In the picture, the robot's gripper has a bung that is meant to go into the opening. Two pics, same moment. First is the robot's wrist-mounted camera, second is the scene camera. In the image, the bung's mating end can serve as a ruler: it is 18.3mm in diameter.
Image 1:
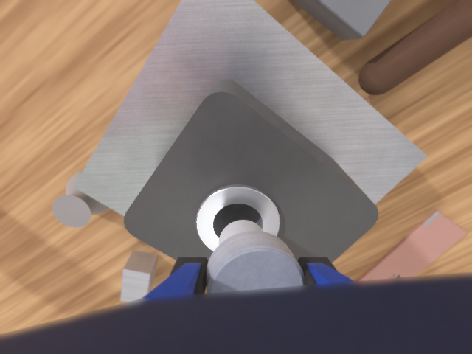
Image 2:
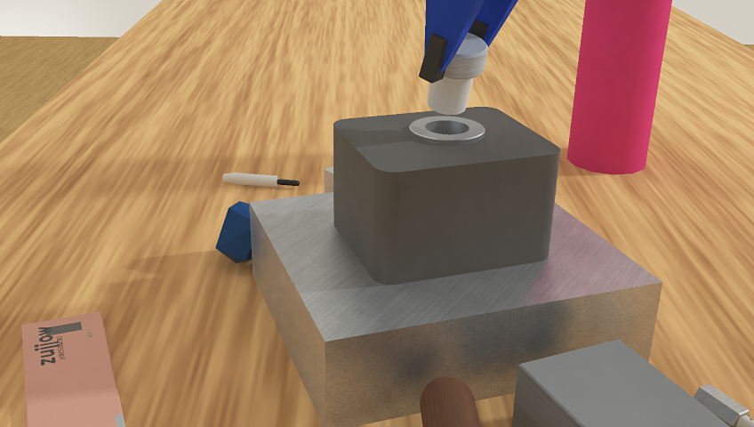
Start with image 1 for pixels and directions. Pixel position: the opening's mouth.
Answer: (238, 225)

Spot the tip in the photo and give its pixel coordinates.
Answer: (242, 241)

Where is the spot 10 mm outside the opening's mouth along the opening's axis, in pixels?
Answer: (238, 241)

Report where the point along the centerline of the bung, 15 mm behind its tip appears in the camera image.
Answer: (248, 264)

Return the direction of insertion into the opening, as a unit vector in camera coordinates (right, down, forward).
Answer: [0.00, -0.40, 0.92]

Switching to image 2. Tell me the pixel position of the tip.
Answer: (446, 105)

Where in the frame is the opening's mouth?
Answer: (447, 127)

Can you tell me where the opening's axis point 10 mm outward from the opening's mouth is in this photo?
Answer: (448, 104)

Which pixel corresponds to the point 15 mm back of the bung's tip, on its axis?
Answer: (451, 73)

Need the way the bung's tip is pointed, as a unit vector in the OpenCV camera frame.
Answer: [-0.11, 0.81, 0.58]

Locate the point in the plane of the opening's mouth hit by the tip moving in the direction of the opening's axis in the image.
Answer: (445, 128)

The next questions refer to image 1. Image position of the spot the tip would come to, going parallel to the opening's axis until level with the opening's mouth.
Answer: (241, 225)

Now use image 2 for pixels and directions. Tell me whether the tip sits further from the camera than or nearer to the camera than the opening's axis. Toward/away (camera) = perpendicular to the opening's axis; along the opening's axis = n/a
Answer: Nearer

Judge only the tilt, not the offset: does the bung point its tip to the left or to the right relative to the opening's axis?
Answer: Left

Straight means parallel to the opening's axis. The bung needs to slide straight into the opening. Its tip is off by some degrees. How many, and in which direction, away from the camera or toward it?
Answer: 11 degrees, away from the camera.

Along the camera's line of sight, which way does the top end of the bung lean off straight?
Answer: Toward the camera
